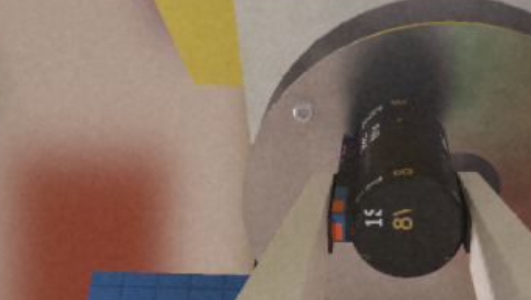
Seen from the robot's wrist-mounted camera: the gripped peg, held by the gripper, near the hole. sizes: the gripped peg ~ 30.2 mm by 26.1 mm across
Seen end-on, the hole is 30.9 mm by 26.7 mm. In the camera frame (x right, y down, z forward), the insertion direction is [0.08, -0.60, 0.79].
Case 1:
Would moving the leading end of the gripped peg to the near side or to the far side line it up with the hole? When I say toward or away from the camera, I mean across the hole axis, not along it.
Far side

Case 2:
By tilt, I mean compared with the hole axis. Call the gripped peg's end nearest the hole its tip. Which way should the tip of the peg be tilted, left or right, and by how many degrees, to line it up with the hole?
Right, 2.3 degrees

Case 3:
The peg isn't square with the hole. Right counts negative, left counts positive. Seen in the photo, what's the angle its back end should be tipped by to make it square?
2.3°

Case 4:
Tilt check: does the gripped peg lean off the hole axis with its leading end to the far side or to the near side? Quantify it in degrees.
Far side, 7.3°

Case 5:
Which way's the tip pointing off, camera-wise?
Away from the camera.
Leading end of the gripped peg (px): [401, 141]
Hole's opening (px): [457, 190]
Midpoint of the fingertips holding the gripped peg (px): [395, 187]
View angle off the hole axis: 31.7°
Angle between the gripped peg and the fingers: 4.9°
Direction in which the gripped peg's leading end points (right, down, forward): [0.05, -0.49, 0.87]
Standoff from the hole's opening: 4.0 mm
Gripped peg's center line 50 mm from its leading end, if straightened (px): [400, 239]
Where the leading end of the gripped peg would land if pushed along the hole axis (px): [402, 135]
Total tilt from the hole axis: 7.6°
